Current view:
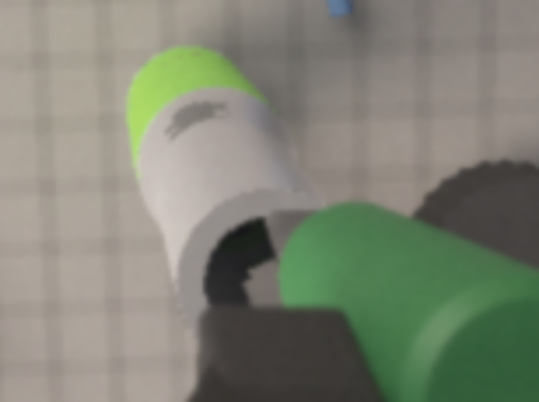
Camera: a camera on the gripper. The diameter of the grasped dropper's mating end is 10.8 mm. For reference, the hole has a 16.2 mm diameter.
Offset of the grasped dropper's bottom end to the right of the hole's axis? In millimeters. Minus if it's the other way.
-1

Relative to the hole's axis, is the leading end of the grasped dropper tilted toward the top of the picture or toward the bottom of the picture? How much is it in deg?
7° down

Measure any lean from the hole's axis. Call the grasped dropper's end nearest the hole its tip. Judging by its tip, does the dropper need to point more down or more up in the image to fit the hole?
up

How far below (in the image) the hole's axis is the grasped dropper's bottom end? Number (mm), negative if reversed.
-9

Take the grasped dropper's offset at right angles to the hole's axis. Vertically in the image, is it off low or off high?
High

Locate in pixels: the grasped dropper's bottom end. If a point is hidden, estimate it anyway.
x=275, y=219

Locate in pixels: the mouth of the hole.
x=270, y=281

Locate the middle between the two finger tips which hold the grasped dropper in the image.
x=446, y=363

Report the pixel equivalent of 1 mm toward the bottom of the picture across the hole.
8.1

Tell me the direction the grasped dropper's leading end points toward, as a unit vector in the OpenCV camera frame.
[-0.02, -0.08, 1.00]

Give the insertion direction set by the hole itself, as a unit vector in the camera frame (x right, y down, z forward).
[-0.01, -0.19, 0.98]

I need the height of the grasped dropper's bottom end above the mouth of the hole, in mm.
8

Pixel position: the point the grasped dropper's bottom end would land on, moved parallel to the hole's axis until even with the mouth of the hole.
x=267, y=206

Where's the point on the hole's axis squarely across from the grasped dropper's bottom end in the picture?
x=278, y=298
